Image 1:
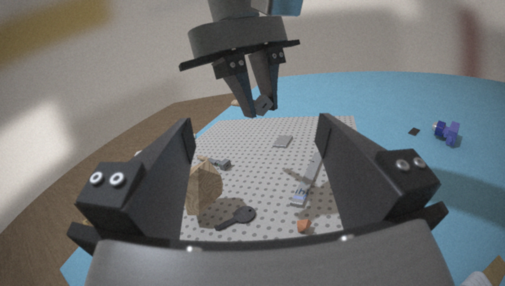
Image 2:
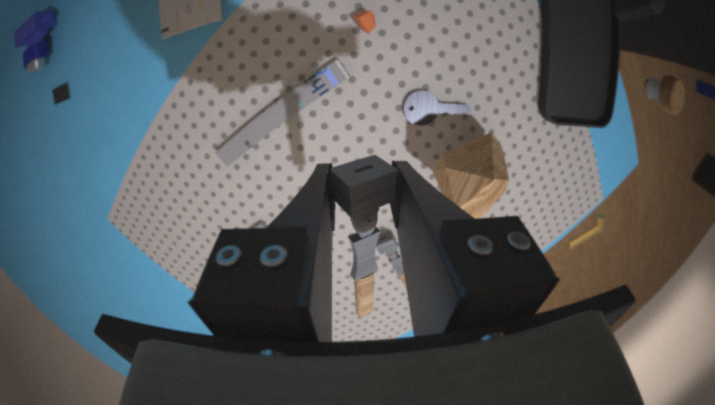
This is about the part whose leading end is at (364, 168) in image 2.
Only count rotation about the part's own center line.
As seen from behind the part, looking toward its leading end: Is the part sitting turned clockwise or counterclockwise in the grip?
Clockwise
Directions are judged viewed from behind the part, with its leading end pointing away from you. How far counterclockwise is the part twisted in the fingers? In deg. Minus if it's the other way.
-29
